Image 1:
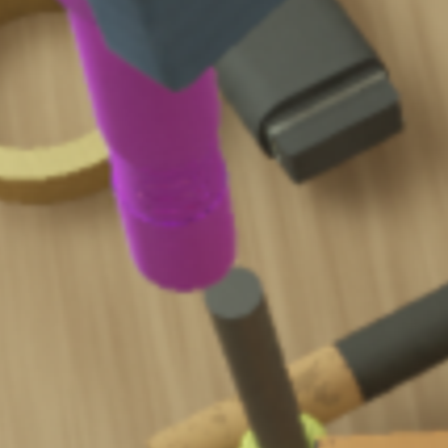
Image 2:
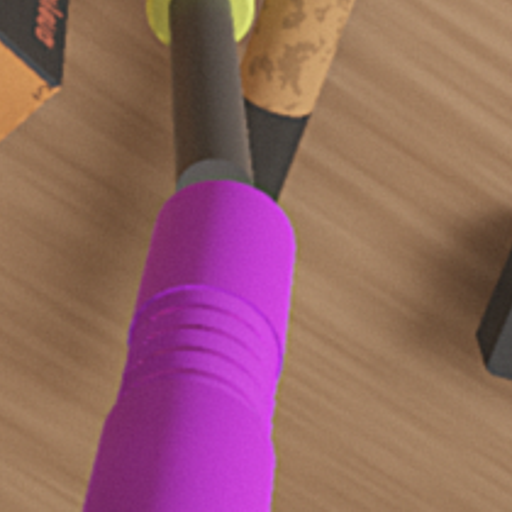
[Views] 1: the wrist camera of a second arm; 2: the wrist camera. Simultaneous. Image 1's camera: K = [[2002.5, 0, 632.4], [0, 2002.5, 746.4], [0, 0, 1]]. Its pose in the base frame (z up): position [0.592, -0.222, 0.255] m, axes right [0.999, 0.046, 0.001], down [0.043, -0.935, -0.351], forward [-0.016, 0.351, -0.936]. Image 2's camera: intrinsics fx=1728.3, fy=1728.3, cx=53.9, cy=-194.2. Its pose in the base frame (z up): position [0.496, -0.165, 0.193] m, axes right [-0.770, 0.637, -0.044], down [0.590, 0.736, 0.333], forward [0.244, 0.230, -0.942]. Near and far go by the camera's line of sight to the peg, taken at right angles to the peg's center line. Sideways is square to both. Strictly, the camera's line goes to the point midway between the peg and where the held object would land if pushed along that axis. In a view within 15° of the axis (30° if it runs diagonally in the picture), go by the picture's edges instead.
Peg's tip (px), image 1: x=232, y=291
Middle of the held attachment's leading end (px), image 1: x=184, y=246
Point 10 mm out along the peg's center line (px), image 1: x=215, y=239
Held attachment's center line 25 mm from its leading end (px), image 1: x=158, y=113
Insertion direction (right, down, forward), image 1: [0.00, 0.35, 0.94]
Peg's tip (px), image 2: x=214, y=193
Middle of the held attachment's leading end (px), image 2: x=223, y=239
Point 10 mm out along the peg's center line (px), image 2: x=220, y=260
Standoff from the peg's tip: 13 mm
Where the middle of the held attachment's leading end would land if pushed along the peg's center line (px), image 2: x=216, y=155
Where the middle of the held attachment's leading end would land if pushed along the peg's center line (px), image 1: x=207, y=312
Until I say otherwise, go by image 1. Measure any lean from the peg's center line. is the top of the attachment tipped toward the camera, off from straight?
yes
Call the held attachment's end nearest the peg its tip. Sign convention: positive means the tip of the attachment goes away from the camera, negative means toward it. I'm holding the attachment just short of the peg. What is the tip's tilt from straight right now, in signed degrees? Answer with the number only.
7.2
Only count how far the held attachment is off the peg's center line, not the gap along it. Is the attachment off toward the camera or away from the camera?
toward the camera
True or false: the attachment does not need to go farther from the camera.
False
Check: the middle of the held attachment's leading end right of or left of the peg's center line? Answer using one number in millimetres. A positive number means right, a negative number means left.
-3
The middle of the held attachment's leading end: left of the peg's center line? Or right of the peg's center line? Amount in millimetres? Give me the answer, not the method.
Left, 3 mm
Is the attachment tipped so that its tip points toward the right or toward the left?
Its tip points toward the left.
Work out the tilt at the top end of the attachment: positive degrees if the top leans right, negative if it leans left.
+4.4°
